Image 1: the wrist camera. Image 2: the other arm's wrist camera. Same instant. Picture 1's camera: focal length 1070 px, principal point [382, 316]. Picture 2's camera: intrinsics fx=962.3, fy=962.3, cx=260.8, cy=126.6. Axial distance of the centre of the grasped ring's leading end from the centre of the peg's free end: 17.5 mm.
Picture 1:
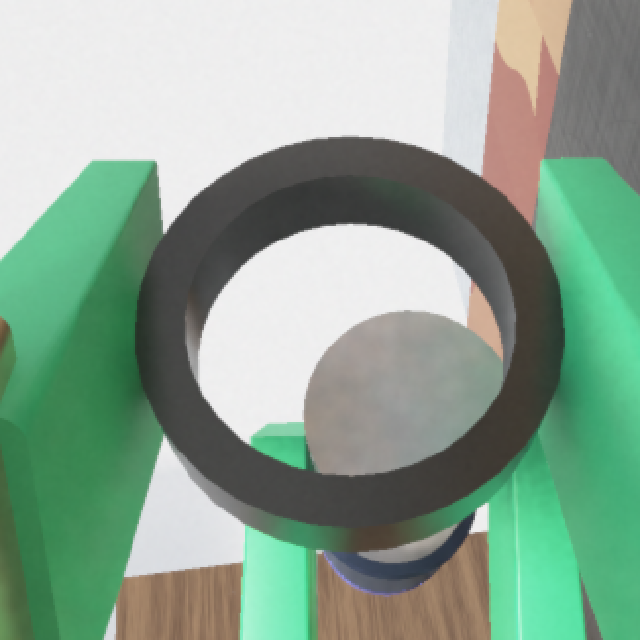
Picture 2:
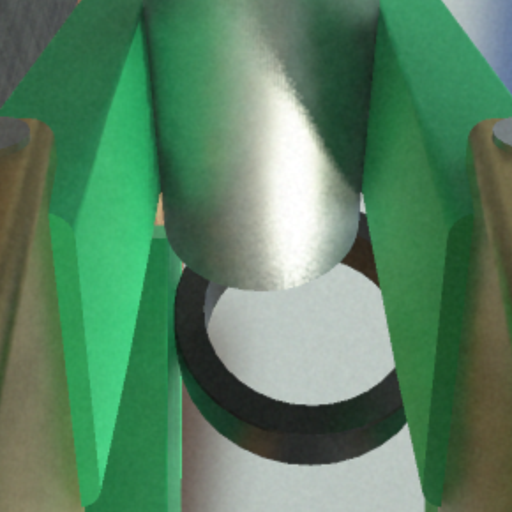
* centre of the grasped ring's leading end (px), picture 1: [351, 356]
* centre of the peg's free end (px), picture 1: [410, 412]
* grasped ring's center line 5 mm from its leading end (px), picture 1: [351, 331]
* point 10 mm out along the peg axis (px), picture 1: [415, 390]
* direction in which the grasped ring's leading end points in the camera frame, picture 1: [-0.02, 0.42, 0.91]
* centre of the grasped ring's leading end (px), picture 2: [307, 307]
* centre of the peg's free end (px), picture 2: [261, 215]
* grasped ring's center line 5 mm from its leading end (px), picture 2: [306, 327]
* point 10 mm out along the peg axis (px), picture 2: [261, 275]
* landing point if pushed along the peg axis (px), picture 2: [312, 206]
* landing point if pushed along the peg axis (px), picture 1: [352, 400]

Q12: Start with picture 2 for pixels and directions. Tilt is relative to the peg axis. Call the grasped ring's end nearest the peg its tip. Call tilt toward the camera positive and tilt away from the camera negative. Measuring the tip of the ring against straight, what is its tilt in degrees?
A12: +8°

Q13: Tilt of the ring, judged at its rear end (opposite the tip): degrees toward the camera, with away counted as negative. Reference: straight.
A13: -8°

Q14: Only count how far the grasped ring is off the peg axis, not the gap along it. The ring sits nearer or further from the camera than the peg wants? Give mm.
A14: Further, 2 mm.

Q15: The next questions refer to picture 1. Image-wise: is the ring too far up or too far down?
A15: Too far up

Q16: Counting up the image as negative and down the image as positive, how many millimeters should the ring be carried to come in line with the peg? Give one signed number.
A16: +1 mm
